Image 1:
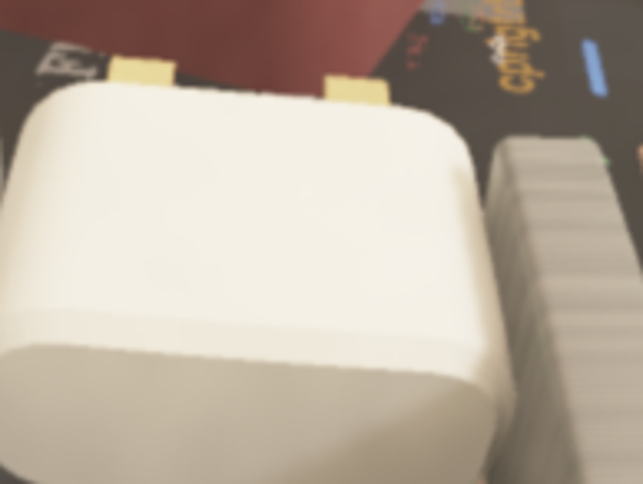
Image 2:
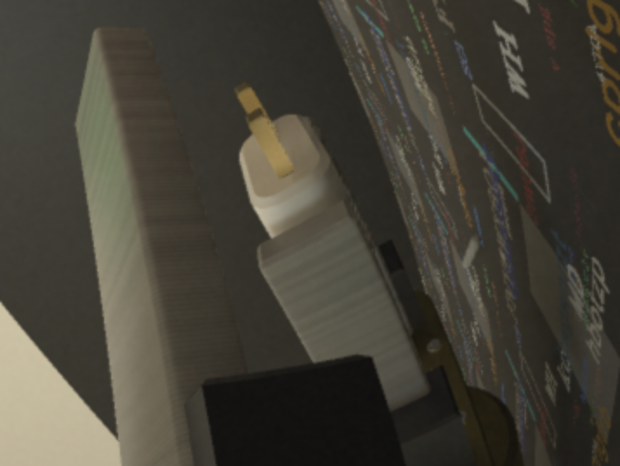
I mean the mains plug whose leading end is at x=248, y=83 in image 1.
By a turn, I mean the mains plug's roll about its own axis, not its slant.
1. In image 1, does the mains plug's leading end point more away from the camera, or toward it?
Away
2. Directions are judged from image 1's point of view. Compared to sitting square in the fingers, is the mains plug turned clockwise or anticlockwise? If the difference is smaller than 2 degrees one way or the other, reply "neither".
Clockwise
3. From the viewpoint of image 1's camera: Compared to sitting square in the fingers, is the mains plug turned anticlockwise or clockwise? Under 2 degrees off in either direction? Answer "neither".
Clockwise
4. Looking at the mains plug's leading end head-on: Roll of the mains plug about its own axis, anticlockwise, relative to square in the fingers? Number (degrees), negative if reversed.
3.7
